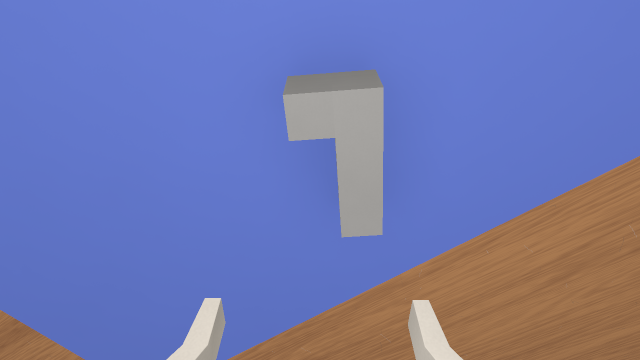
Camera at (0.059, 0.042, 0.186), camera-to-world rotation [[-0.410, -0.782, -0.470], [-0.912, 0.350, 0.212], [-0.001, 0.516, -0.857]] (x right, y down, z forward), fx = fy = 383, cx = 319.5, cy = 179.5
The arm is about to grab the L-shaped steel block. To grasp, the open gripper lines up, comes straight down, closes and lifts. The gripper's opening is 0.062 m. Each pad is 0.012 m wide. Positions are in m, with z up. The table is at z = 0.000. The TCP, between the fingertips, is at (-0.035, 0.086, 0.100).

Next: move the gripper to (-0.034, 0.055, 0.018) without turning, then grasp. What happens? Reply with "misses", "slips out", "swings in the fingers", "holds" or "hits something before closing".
holds

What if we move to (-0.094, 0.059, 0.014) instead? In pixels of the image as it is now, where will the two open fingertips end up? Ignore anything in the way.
(348, 242) and (455, 243)

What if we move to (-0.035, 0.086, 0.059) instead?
(244, 233) and (390, 235)
